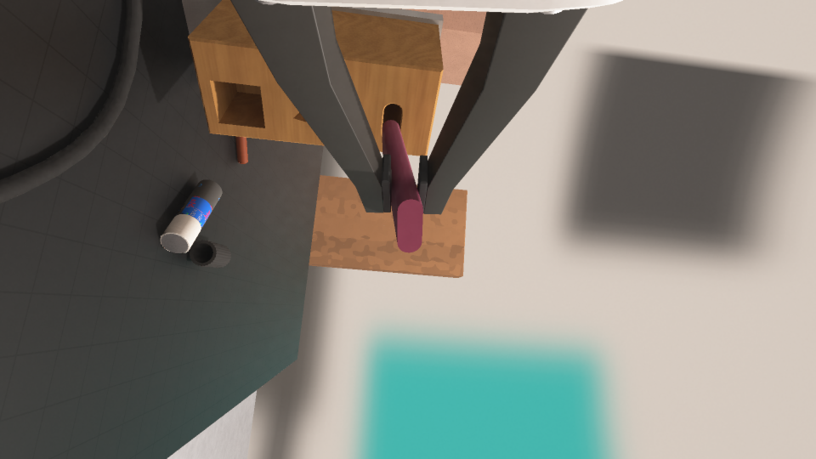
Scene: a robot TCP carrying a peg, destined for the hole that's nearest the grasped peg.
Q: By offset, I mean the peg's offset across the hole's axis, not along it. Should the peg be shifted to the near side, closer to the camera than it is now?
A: Yes

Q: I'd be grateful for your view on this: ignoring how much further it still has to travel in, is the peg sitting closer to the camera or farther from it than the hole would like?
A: farther

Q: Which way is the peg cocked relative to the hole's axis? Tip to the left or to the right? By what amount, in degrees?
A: left, 5.7°

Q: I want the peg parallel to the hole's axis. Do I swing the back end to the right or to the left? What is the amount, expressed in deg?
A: left, 5.7°

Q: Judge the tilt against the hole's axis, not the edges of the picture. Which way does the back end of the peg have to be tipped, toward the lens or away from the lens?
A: Away from the lens

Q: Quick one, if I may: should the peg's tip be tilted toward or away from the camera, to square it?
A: Toward

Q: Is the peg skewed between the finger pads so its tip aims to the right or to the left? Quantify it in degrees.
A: left, 6.7°

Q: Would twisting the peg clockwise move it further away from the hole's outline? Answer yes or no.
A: No

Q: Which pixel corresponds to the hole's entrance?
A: (391, 122)

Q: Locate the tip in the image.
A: (390, 140)

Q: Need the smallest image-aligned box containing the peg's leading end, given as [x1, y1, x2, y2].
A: [382, 120, 399, 159]

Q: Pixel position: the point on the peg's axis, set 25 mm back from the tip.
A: (395, 161)

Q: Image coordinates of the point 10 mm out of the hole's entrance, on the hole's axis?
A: (390, 134)

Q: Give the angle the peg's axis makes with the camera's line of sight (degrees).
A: 20.5°

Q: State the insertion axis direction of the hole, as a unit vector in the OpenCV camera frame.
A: [0.00, -0.70, 0.72]

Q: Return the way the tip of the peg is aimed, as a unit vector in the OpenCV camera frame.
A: [-0.12, -0.50, 0.86]

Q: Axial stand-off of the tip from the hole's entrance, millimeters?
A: 12 mm

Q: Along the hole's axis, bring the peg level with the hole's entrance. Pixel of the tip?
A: (391, 126)
